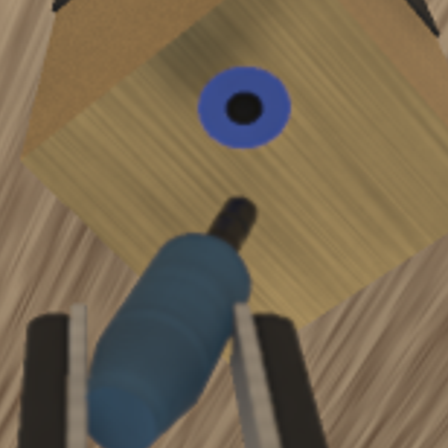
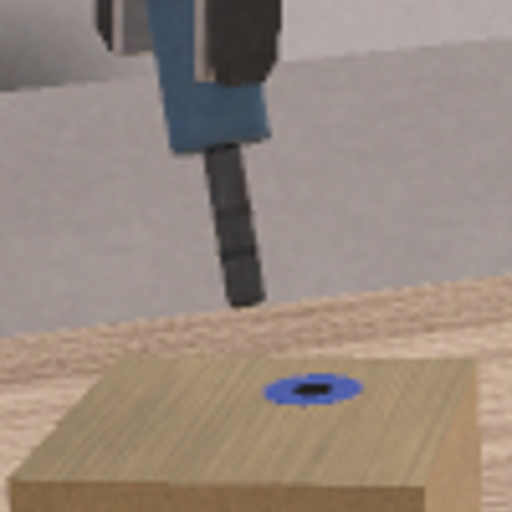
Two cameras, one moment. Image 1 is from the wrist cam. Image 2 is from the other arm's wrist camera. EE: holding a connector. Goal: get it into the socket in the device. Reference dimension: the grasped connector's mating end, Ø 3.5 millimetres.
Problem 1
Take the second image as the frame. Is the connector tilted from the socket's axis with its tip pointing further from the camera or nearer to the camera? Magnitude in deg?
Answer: Nearer, 16.1 deg
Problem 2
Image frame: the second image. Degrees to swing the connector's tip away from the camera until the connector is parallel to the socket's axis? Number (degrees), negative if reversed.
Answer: 16.1
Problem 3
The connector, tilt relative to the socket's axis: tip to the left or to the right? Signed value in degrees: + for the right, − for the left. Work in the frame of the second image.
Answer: 6.3
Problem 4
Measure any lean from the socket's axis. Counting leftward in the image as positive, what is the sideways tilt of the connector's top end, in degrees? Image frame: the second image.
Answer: 6.3°
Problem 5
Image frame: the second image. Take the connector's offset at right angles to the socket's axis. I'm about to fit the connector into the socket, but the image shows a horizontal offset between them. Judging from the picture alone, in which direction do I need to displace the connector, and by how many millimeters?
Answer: Right, 5.4 mm.
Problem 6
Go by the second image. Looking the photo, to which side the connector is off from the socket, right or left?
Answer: Left
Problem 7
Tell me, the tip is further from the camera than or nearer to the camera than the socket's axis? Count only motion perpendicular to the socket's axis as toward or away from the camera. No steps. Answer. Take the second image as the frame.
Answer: Nearer
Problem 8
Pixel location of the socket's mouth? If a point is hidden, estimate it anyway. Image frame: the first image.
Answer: [244, 108]
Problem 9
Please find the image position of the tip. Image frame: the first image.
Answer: [241, 210]
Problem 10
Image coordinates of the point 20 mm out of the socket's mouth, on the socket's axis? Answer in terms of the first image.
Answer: [253, 211]
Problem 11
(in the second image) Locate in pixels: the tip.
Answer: [247, 306]
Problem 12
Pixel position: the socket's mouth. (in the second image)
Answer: [312, 390]
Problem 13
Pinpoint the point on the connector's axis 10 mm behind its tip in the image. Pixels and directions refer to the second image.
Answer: [228, 192]
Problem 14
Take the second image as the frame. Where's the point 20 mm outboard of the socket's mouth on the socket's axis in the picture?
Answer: [301, 170]
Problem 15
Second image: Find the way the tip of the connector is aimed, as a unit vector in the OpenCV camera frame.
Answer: [0.17, 0.97, 0.17]
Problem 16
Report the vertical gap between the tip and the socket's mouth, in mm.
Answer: 9.1 mm
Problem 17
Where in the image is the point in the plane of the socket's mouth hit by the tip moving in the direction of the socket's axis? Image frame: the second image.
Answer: [253, 405]
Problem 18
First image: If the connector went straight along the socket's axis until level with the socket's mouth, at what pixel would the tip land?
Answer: [238, 164]
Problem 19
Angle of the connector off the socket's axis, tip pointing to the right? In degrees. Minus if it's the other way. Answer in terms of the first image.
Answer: 16.1
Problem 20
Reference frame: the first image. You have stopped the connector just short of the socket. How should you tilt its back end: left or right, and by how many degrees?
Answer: Right, 16.1°
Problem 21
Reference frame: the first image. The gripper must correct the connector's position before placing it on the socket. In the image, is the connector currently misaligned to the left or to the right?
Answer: To the left
